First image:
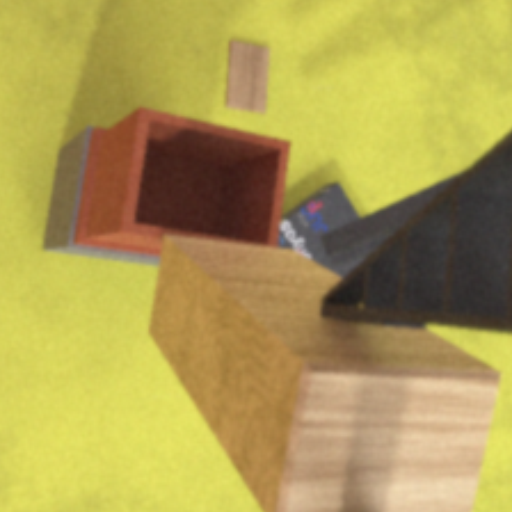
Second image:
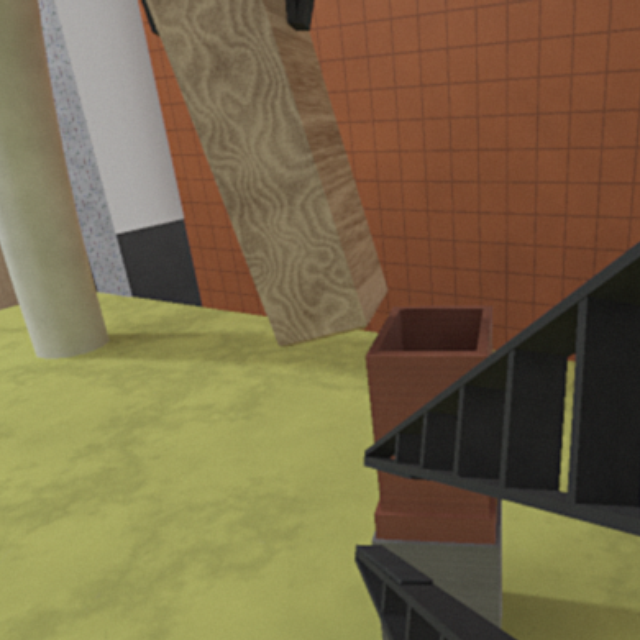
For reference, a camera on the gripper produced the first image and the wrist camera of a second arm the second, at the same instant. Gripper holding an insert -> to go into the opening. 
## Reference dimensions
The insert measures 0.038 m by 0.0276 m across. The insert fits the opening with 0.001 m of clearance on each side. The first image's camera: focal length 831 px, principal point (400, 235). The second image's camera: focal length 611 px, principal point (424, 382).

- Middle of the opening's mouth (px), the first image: (211, 184)
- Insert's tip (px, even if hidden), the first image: (222, 288)
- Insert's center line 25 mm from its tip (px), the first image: (247, 311)
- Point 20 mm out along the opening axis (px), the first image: (233, 177)
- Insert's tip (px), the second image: (338, 319)
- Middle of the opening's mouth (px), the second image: (434, 327)
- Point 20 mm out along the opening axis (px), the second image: (431, 266)
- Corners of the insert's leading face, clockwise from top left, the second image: (316, 312), (385, 295), (365, 328), (285, 347)
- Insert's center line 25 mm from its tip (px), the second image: (312, 243)
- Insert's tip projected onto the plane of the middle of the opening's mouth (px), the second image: (340, 334)
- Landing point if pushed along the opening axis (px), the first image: (216, 288)
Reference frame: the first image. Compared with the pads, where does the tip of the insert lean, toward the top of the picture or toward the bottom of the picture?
Up
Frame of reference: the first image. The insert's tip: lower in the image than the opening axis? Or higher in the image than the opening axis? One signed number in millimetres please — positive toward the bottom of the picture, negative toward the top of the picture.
30.4
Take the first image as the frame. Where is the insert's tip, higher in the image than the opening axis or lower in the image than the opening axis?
Lower
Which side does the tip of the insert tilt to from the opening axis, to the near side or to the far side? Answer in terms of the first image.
Far side
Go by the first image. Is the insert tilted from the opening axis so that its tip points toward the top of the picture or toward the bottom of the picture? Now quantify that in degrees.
12.0° up
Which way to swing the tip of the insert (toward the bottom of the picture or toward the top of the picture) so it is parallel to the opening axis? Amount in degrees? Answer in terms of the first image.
12.0° down
